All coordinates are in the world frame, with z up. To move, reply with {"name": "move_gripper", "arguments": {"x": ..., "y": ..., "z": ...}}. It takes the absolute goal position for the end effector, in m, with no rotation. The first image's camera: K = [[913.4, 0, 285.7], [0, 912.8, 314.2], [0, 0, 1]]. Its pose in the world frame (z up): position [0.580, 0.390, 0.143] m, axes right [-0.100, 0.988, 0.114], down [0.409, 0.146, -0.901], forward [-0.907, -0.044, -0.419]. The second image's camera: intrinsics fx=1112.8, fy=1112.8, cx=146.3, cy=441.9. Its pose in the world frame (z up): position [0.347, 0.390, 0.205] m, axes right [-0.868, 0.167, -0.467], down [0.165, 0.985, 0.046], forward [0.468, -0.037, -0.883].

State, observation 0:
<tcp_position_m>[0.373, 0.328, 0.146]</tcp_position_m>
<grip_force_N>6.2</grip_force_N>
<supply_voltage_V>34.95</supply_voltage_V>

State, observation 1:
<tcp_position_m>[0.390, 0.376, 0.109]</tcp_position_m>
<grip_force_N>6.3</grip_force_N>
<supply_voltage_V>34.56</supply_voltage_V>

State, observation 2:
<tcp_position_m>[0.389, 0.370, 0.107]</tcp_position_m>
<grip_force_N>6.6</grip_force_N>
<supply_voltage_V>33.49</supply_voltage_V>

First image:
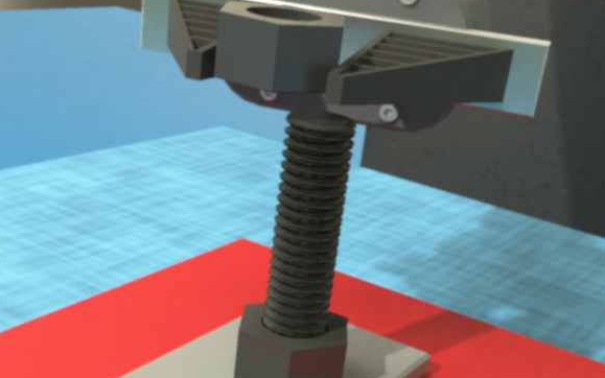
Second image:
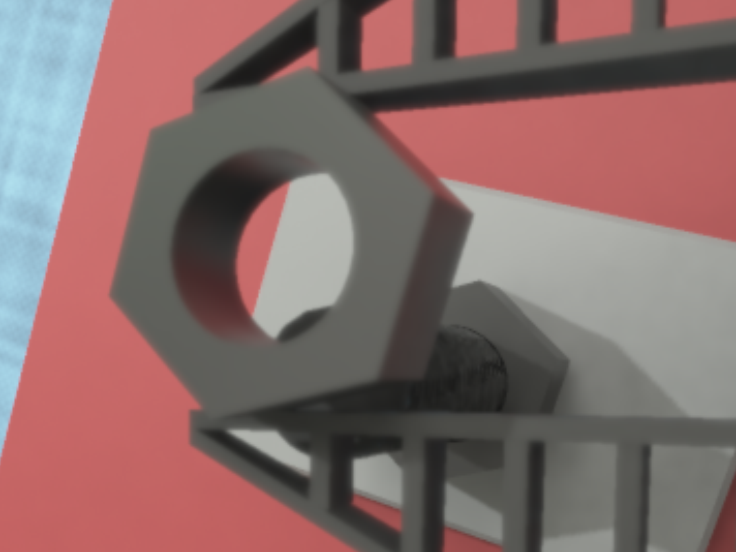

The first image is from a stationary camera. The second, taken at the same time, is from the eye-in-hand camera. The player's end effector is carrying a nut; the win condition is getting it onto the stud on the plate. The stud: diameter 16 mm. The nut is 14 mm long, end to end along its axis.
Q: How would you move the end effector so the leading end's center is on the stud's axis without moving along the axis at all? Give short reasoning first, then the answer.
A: Now at [0.389, 0.370, 0.107]
Move by [0.003, 0.011, 0.000]
x: 0.389 + 0.003 = 0.392
y: 0.370 + 0.011 = 0.381
z: 0.107 + 0.000 = 0.107
Answer: {"name": "move_gripper", "arguments": {"x": 0.392, "y": 0.381, "z": 0.107}}
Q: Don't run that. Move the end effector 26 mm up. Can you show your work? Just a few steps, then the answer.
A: Now at [0.389, 0.370, 0.107]
Move by [0.000, 0.000, 0.026]
x: 0.389 + 0.000 = 0.389
y: 0.370 + 0.000 = 0.370
z: 0.107 + 0.026 = 0.133
Answer: {"name": "move_gripper", "arguments": {"x": 0.389, "y": 0.370, "z": 0.133}}
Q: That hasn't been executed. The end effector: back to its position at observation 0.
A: {"name": "move_gripper", "arguments": {"x": 0.373, "y": 0.328, "z": 0.146}}
